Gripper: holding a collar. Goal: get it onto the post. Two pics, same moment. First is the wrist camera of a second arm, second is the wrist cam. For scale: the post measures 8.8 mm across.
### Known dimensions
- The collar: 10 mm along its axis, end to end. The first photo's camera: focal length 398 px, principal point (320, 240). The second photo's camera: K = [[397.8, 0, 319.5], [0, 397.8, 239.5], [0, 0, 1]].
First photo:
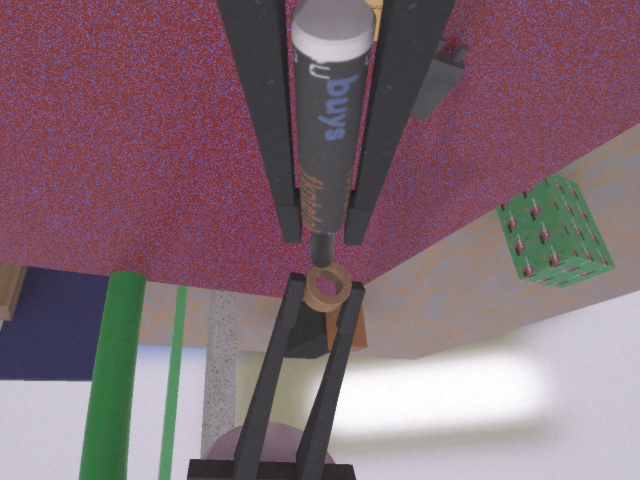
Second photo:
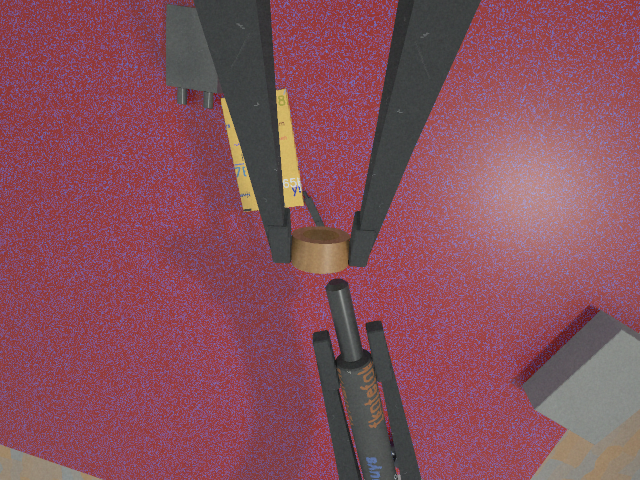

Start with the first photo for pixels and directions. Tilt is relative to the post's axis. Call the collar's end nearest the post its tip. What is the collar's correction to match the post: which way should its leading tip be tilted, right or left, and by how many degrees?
Left, 15 degrees
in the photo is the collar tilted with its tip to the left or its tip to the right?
right
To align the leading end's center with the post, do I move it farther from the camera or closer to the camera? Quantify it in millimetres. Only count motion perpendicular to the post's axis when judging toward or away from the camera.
5 mm farther
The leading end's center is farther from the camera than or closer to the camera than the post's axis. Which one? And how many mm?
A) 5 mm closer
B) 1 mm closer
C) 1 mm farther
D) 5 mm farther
A
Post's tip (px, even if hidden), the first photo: (321, 259)
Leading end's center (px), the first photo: (329, 281)
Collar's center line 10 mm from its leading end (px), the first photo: (322, 289)
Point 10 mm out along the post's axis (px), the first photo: (321, 269)
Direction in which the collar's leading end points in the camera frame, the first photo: [0.28, -0.43, -0.86]
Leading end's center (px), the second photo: (319, 262)
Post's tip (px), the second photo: (335, 281)
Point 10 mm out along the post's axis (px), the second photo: (330, 256)
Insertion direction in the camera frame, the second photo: [0.22, 0.93, 0.31]
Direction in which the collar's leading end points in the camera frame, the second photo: [-0.05, 0.95, 0.31]
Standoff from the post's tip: 11 mm
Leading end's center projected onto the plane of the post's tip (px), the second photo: (325, 289)
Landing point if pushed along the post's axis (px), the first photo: (330, 272)
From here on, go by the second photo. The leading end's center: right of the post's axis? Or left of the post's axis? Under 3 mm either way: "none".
Left
